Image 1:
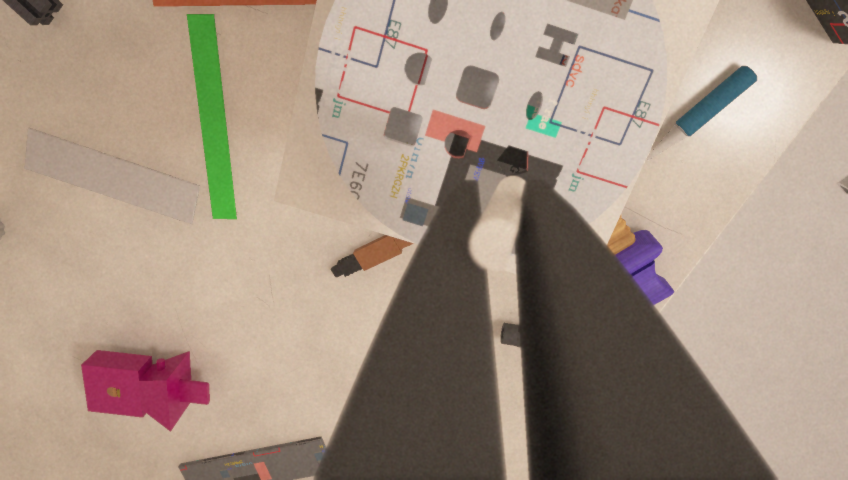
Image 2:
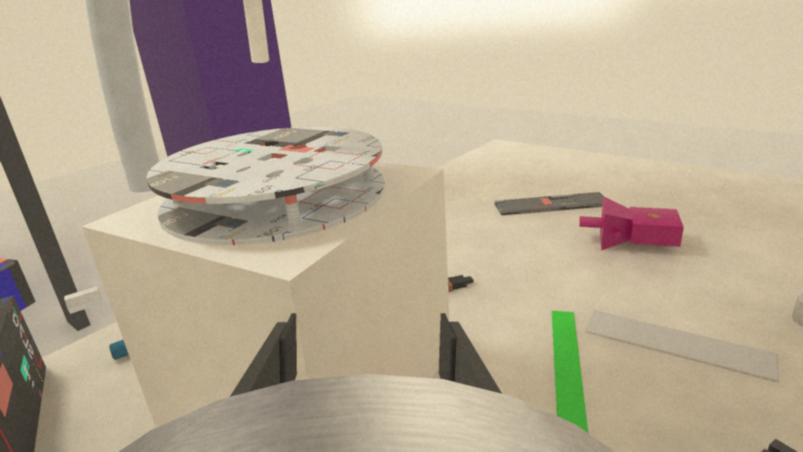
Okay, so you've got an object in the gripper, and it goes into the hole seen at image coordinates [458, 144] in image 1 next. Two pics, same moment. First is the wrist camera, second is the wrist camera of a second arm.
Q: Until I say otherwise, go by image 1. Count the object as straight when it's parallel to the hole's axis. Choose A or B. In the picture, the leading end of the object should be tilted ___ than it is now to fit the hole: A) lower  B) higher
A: B
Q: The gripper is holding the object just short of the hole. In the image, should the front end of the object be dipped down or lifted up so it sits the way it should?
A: up
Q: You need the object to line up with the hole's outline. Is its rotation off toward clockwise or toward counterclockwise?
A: It's off toward counterclockwise.
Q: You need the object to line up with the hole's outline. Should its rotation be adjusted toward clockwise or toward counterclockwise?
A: It should be adjusted toward clockwise.
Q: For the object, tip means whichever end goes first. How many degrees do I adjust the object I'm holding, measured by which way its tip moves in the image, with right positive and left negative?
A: -8°
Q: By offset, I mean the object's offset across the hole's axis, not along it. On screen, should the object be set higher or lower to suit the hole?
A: higher
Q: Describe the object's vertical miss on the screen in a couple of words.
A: Too far down
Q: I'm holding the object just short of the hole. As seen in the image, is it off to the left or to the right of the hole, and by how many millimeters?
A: To the right, 14 mm
